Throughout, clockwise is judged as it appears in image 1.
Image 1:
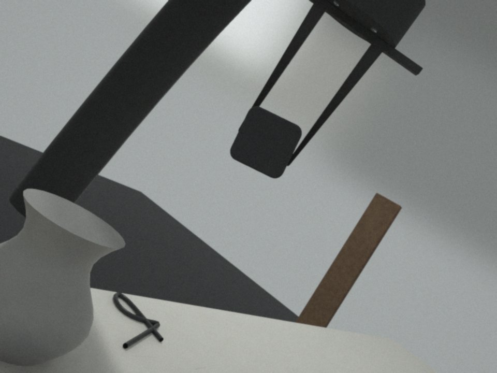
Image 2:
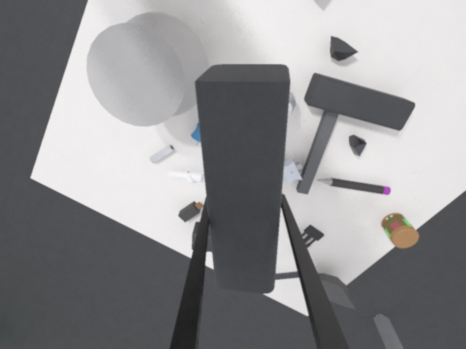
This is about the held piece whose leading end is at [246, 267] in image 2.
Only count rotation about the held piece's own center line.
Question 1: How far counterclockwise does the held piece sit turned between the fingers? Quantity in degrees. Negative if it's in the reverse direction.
9

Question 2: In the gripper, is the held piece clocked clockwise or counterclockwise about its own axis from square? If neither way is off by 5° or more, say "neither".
Counterclockwise
